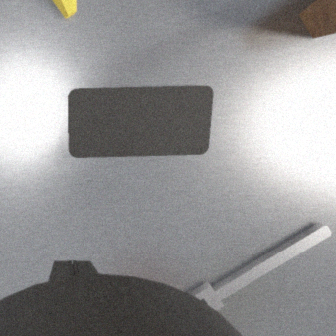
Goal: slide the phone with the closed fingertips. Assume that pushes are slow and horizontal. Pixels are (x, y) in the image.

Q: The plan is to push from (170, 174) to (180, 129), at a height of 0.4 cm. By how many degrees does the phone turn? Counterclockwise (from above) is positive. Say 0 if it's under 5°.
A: 20

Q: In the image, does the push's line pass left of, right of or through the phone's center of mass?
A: Right of it

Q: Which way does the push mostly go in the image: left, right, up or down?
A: up
